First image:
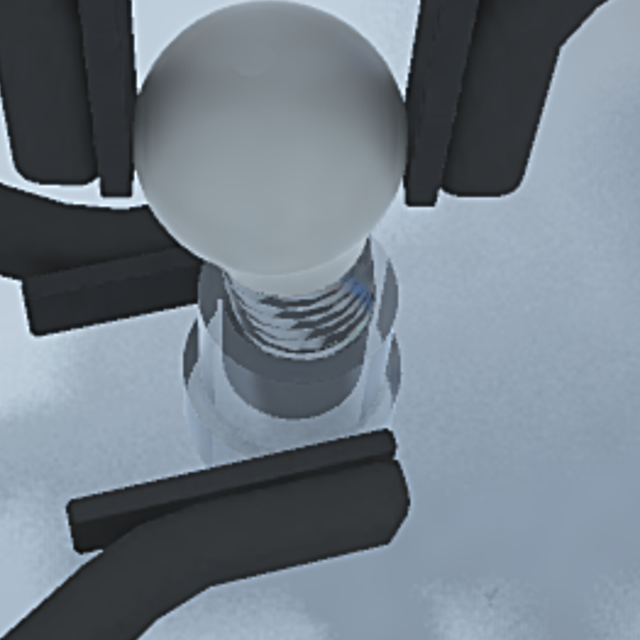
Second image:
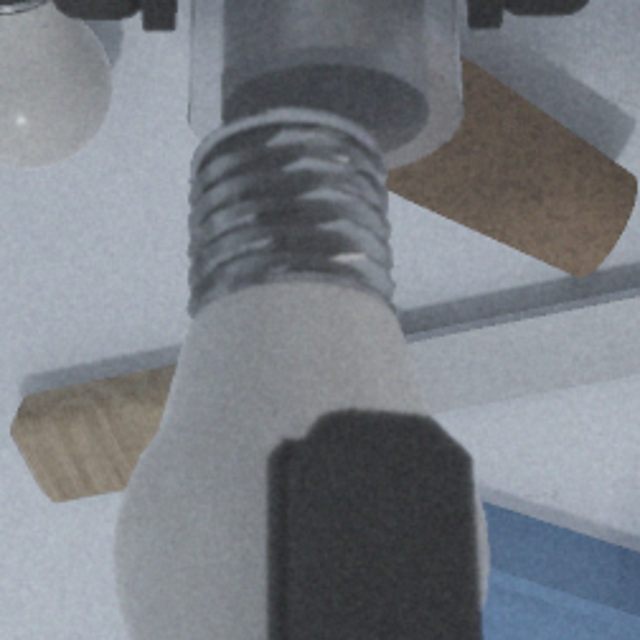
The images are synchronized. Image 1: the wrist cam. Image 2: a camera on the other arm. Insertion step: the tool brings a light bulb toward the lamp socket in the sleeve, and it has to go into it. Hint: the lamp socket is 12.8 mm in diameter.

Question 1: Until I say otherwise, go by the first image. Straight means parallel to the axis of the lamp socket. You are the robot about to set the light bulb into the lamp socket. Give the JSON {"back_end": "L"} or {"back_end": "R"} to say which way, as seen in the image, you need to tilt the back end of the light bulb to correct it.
{"back_end": "R"}
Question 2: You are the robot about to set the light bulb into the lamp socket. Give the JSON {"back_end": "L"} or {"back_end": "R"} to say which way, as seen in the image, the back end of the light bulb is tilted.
{"back_end": "L"}
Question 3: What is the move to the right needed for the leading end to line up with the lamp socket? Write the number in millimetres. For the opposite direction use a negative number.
-0.6
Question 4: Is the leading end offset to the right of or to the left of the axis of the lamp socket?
right
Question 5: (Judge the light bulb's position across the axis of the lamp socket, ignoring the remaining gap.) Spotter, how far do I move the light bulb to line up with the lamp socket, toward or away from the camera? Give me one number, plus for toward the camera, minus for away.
-2.3 mm
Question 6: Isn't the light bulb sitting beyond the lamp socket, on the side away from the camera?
No
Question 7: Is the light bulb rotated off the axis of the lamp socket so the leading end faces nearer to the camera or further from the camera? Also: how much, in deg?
1.1° further
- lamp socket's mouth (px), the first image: (298, 291)
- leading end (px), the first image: (305, 298)
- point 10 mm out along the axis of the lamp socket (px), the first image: (303, 232)
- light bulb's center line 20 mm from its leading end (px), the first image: (277, 171)
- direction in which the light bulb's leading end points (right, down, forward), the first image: [0.10, 0.51, 0.85]
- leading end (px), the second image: (286, 161)
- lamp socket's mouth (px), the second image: (325, 116)
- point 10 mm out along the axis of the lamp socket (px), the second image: (327, 268)
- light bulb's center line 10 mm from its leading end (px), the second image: (292, 307)
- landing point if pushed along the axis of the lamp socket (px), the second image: (286, 115)
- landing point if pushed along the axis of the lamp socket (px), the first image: (304, 316)
